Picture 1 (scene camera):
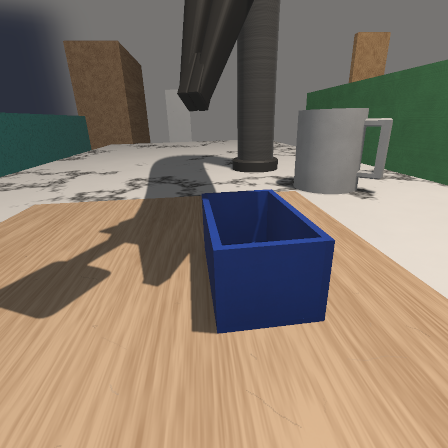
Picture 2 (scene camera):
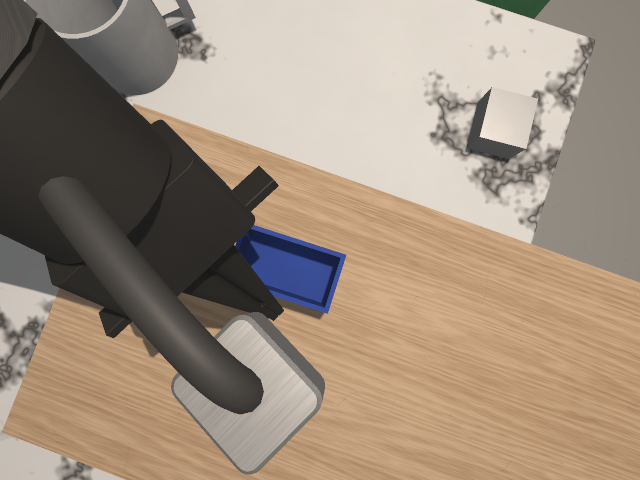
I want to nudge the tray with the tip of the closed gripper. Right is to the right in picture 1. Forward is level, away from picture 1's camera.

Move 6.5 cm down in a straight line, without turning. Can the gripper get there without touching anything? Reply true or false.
false
